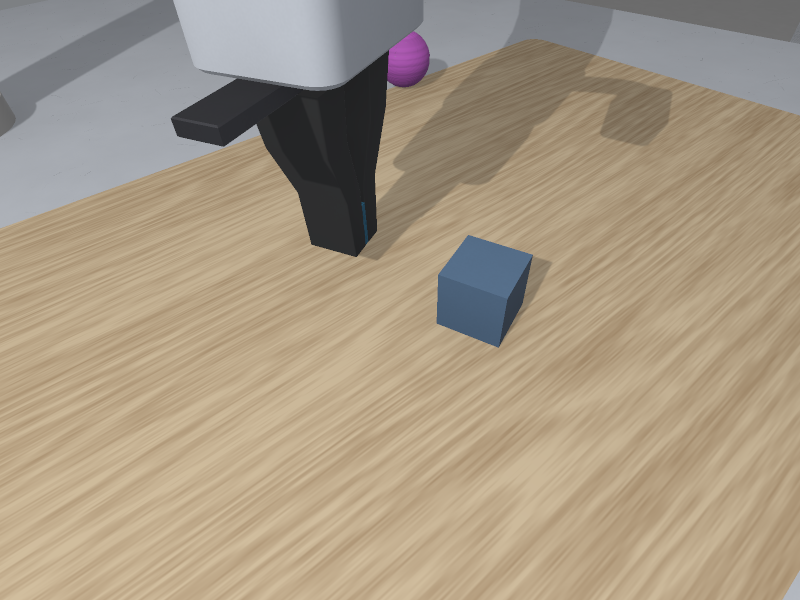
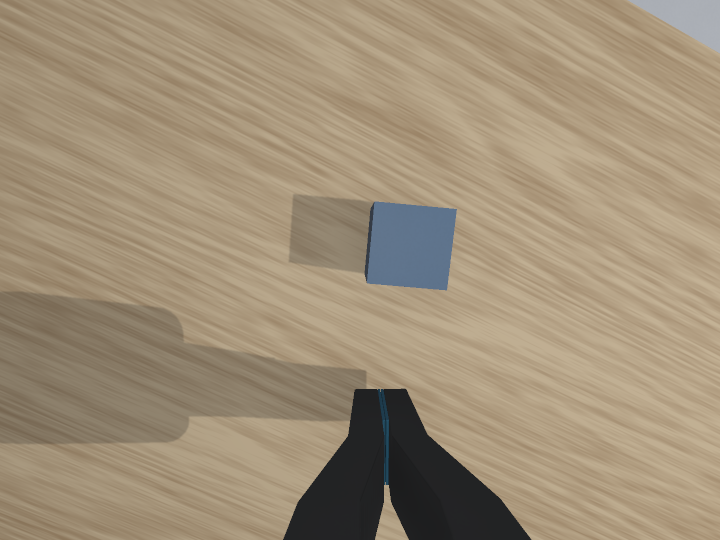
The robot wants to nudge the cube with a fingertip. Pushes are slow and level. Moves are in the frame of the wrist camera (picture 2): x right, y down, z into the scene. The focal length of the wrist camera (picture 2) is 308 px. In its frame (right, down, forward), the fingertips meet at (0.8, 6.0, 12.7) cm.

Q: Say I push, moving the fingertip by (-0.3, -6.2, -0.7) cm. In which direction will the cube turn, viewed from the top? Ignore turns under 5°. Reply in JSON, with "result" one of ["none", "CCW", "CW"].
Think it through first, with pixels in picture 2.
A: The push goes from (380, 416) to (373, 265).
In picture 2, it goes mostly up.
The center of mass is at (404, 245).
The push's line passes left of the center of mass.
Pushing up, left of the center of mass, turns it clockwise.
Answer: {"result": "CW"}

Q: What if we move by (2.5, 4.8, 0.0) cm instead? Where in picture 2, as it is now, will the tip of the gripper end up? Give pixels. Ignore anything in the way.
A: (440, 535)

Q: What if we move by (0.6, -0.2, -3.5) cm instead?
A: (409, 465)
